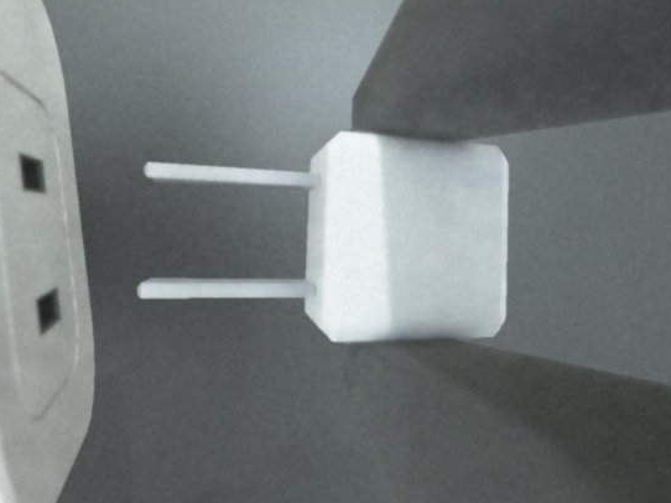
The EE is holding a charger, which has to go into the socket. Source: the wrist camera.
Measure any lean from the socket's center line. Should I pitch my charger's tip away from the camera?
No.
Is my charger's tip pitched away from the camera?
Yes.
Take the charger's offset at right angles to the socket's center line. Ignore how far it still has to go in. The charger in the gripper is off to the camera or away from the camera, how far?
Away from the camera, 6 mm.
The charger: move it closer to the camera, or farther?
Closer
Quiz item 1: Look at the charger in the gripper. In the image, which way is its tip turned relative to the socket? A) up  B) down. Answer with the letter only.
A
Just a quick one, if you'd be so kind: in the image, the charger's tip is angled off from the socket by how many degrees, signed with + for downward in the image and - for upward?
-8°
